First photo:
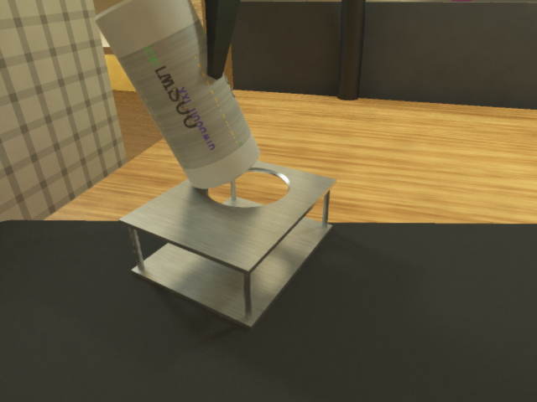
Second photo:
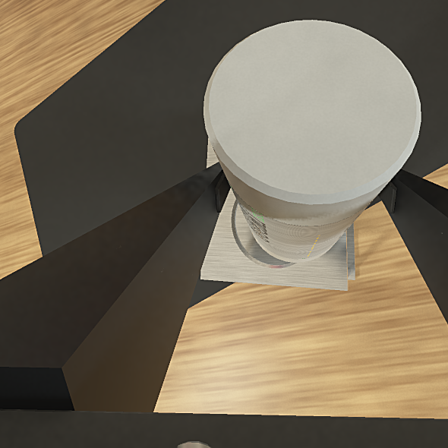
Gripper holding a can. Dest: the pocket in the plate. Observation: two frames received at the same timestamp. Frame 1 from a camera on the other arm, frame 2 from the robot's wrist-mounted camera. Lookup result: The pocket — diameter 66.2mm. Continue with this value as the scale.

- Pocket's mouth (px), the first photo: (248, 185)
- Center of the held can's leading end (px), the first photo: (225, 167)
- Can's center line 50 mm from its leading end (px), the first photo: (197, 113)
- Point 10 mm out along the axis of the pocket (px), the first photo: (247, 174)
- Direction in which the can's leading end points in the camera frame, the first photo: [0.38, 0.79, 0.49]
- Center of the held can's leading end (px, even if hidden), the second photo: (295, 214)
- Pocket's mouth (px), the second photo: (274, 218)
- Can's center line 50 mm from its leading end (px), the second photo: (298, 191)
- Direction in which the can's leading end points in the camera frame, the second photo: [0.02, 0.39, 0.92]
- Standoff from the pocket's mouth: 12.5 mm
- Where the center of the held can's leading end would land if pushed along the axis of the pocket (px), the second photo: (300, 215)
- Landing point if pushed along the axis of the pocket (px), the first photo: (226, 181)
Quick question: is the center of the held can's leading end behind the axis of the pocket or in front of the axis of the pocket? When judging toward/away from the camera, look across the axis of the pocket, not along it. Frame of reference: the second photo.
In front
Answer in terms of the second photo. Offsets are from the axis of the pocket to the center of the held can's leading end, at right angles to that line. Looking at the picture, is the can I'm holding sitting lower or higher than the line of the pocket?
higher
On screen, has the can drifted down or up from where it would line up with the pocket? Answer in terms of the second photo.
Up
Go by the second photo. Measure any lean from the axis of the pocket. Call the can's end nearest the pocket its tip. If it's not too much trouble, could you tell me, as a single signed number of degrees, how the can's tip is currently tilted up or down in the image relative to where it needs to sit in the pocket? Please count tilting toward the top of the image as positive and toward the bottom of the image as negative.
-14°
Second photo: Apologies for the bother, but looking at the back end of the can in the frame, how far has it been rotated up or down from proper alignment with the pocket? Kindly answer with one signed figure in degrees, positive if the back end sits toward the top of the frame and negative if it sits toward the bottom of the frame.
+14°
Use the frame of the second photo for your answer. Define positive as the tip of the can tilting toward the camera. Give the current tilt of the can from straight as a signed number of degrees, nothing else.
-17
